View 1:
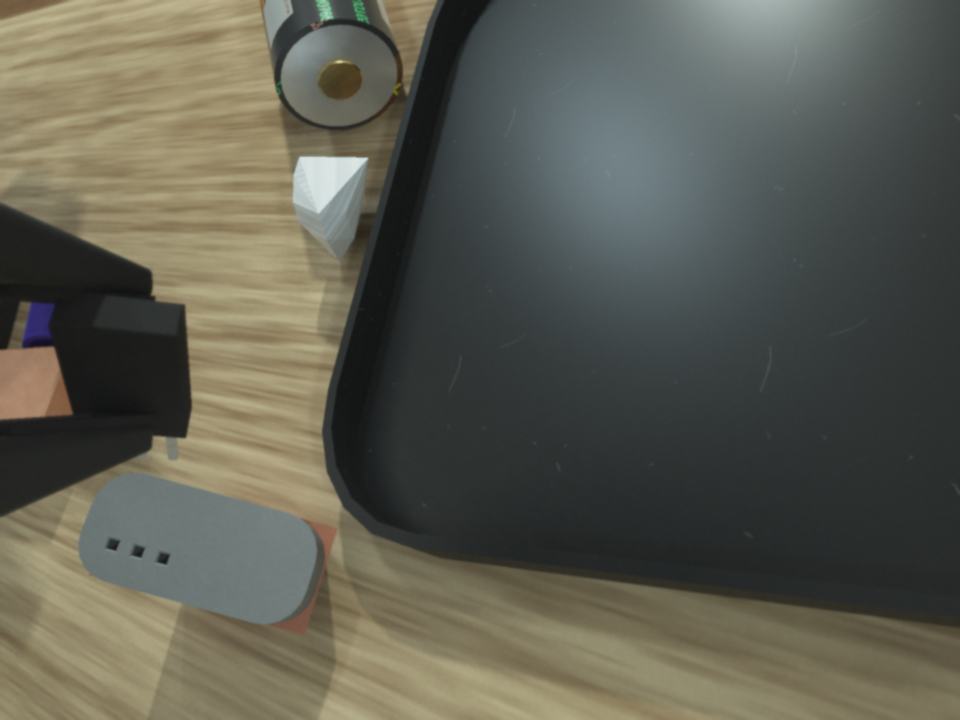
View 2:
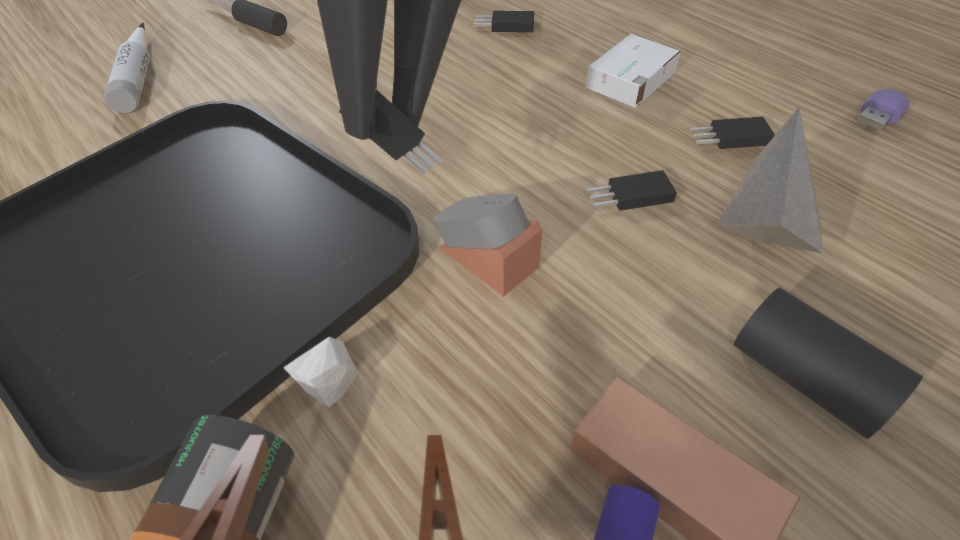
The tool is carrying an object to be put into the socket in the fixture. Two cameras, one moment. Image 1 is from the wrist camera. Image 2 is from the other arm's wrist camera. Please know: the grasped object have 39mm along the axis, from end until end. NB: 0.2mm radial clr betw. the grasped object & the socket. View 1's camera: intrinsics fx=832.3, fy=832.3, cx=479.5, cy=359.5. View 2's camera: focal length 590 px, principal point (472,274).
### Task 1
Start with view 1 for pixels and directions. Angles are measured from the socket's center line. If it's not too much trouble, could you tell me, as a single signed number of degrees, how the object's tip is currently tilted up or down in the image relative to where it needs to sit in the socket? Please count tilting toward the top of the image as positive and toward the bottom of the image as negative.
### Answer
-21.9°
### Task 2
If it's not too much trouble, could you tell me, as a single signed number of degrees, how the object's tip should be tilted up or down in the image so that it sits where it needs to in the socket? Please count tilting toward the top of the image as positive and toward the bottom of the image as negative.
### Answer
+21.9°
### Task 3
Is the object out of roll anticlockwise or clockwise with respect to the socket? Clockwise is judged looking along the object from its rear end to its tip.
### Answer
anticlockwise
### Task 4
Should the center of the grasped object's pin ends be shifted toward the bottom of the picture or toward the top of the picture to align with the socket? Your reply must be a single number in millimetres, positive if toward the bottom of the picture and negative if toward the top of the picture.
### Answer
16
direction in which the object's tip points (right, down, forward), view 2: [0.71, 0.58, 0.40]
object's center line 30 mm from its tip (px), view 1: (124,350)
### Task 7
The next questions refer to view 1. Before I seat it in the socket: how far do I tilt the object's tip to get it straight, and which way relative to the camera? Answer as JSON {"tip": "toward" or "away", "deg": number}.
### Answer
{"tip": "toward", "deg": 3.9}
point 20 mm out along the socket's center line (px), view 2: (472,157)
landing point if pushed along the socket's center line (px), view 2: (460,222)
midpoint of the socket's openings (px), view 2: (494,202)
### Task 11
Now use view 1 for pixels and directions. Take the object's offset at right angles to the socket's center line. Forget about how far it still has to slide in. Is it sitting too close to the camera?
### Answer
Yes
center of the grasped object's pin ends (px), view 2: (433,167)
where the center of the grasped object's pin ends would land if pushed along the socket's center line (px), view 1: (182,475)
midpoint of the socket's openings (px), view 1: (137,551)
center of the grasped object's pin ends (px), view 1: (142,454)
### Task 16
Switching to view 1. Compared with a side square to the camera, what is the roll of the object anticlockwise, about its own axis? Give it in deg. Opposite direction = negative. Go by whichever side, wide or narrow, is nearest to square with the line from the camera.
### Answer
-18.2
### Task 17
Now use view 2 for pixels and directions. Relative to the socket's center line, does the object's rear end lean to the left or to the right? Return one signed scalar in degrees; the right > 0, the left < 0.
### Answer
-21.2
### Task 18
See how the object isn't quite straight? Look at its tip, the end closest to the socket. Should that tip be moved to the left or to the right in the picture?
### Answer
Left
